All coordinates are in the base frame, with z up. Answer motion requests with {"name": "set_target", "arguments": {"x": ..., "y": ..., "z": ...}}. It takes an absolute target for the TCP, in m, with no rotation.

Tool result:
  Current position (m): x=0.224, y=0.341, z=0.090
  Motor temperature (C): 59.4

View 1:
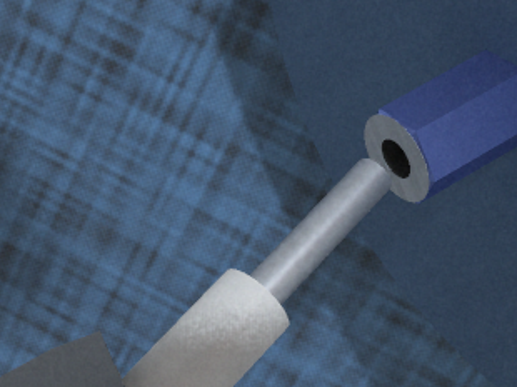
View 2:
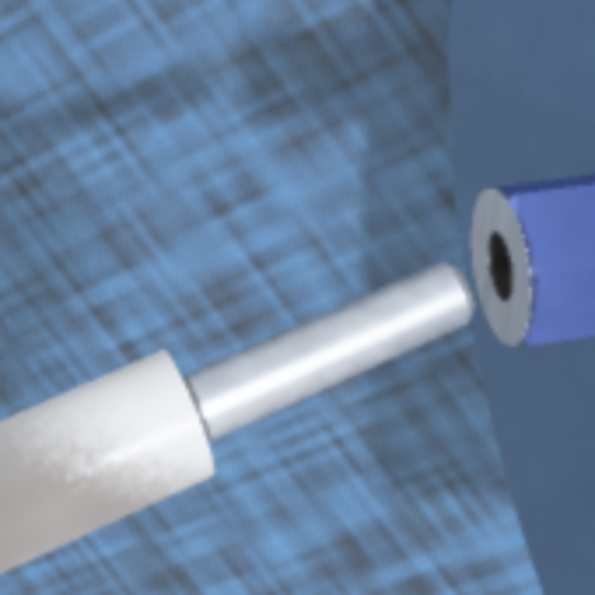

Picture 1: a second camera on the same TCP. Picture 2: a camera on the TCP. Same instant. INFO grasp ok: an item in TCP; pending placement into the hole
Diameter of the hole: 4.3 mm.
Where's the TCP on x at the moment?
0.224
